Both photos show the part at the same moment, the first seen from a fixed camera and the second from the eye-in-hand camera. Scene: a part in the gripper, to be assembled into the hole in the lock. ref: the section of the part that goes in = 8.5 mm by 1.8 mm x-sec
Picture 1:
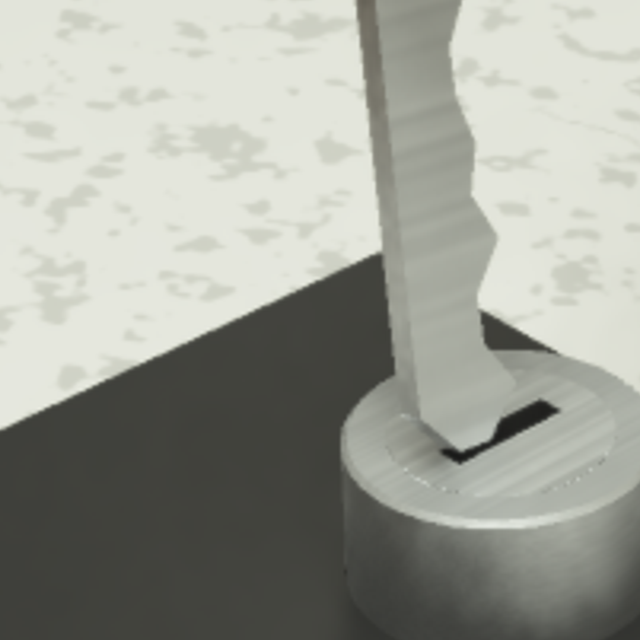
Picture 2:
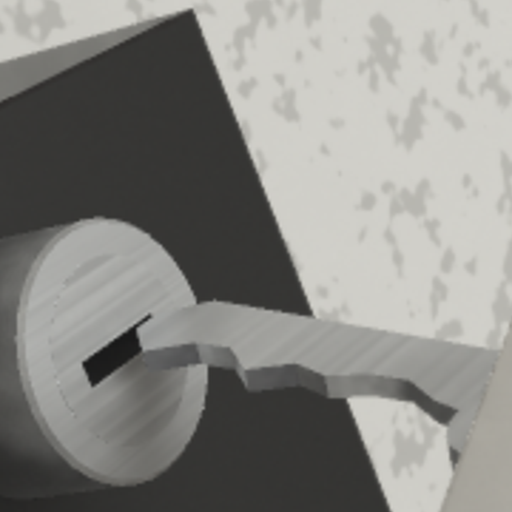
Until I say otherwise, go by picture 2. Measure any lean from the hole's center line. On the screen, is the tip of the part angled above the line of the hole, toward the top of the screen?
Yes
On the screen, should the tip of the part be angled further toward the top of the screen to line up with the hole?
No
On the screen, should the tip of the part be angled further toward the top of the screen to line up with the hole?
No
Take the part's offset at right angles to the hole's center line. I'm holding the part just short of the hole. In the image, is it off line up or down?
up
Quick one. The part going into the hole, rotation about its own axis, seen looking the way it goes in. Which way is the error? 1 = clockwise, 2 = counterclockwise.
2
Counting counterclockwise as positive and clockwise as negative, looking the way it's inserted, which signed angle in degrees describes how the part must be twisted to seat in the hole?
-2.7°
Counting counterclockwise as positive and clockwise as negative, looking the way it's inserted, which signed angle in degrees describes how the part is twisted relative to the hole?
2.7°
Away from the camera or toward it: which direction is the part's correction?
Toward the camera.
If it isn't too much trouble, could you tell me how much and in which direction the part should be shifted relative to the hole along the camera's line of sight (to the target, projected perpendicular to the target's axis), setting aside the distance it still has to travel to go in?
2.8 mm toward the camera
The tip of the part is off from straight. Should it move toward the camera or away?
toward
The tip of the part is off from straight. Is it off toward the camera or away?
away
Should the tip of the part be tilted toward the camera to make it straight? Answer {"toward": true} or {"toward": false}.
{"toward": true}
